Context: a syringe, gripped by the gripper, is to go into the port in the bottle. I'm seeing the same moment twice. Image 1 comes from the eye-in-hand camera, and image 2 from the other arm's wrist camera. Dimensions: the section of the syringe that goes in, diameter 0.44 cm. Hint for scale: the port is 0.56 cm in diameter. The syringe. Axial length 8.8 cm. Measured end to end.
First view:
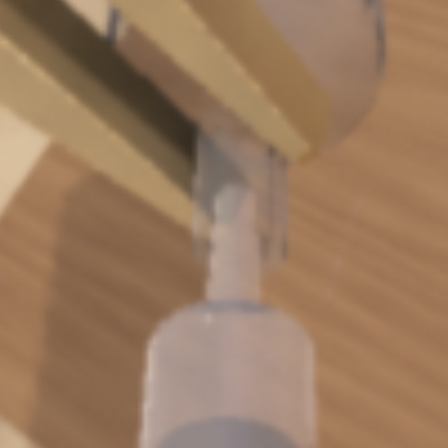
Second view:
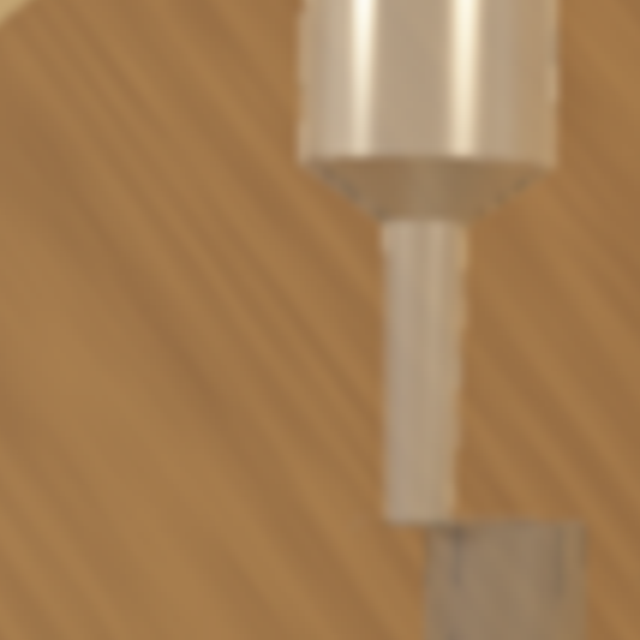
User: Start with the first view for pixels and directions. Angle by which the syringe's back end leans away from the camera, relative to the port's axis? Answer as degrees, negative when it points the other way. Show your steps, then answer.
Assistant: If it were straight, the syringe would be seen about 43° from end-on
It's seen about 43° from end-on
Its back end leans 43 - 43 = 0°
Final answer: 0
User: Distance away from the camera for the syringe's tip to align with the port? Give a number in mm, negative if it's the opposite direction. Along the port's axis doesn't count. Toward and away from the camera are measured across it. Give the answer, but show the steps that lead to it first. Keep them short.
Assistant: The first view: tip at (235, 199), port at (239, 248)
The second view: tip at (418, 522), port at (507, 522)
Let g be the gap along the axis, d the offset away from the first view's camera, and s the offset to the right in the first view
s ≈ -0.5 mm
In the first view it looks -4.3 mm out along the axis: 0.7 g + 0.71 d = -4.3
In the second view it looks -0.1 mm out along the axis: 1.0 g + 0.03 d + 0.04 s = -0.1
Solving: g = 0.1 mm, d = -6.2 mm
Final answer: +6.2
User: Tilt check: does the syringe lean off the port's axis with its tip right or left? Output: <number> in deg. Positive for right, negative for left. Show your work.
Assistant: Tip at (235, 199)
20 mm back along its center line: (230, 369)
If it were straight, that would be at (230, 369)
The difference has a component of 0.0 px right
At about 12.43 px/mm, that's 0.0 / 12.43 = 0.0 mm
Its back end leans asin(0.0 / 20) = 0° that way
Final answer: 0
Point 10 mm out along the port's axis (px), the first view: (237, 329)
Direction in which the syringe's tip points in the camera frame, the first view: [0.01, -0.68, 0.74]
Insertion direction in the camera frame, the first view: [0.01, -0.68, 0.74]
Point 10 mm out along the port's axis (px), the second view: (511, 337)
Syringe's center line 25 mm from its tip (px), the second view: (429, 48)
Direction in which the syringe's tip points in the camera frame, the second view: [-0.02, 1.00, -0.08]
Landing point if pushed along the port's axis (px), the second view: (418, 524)
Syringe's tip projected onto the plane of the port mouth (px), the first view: (235, 198)
